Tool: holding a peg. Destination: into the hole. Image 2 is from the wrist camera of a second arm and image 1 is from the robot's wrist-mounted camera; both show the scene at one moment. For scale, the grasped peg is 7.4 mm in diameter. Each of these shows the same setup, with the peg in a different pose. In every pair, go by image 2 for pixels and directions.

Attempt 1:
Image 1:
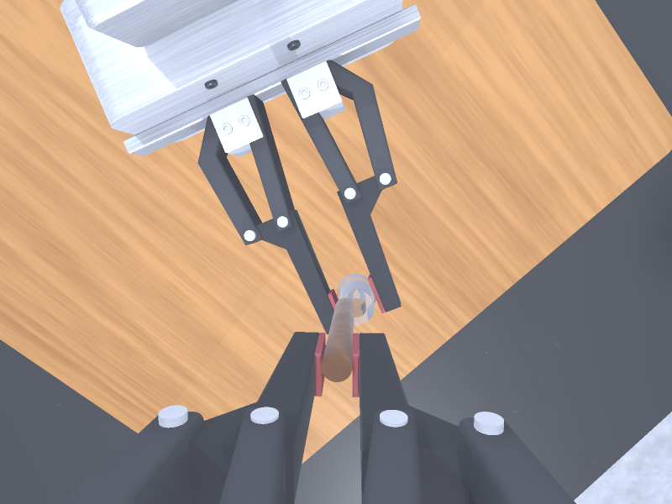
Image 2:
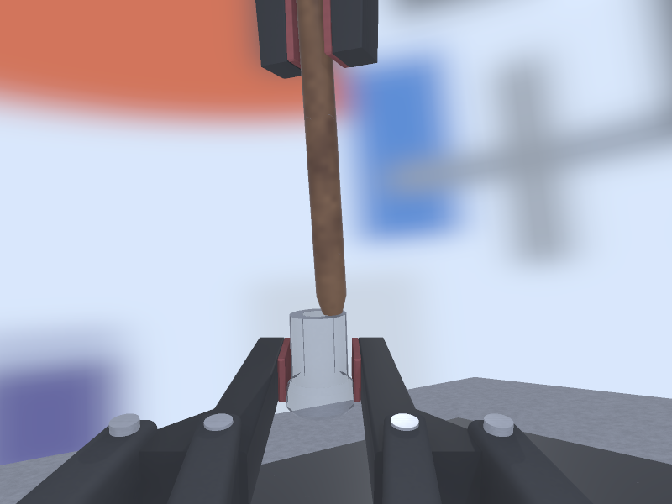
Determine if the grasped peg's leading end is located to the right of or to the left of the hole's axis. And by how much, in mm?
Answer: right, 3.6 mm
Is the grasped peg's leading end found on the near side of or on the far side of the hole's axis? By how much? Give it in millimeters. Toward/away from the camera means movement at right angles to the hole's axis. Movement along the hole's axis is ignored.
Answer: near side, 3.0 mm

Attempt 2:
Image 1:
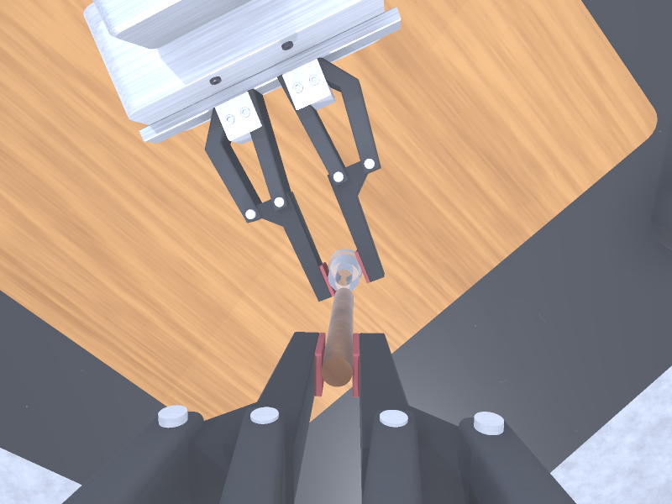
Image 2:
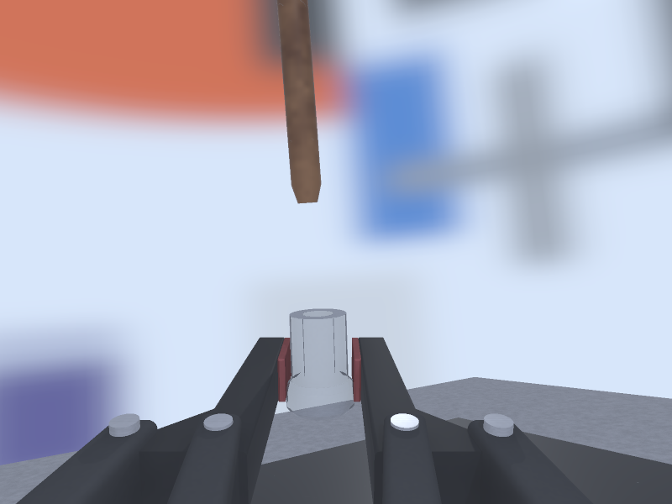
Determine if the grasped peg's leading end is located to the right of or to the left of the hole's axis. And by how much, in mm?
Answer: left, 1.6 mm
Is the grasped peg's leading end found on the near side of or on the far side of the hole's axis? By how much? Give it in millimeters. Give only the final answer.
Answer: 0.0 mm
